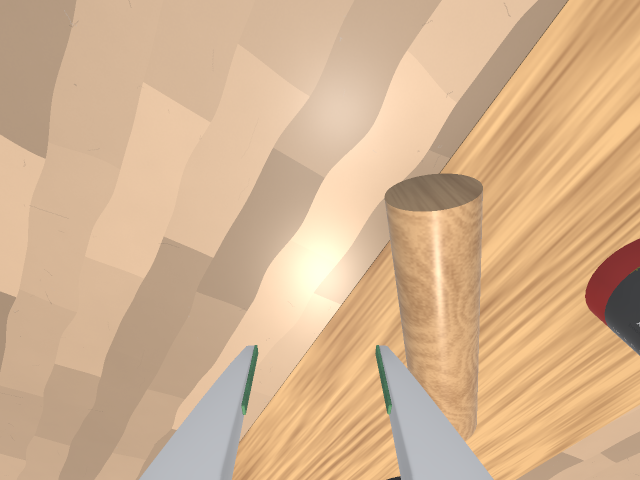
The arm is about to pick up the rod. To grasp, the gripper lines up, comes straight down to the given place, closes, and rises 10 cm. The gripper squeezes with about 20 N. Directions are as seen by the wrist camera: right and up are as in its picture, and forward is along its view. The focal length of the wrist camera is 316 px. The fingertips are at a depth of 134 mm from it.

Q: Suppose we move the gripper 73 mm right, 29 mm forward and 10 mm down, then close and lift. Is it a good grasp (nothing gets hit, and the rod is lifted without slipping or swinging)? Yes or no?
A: No
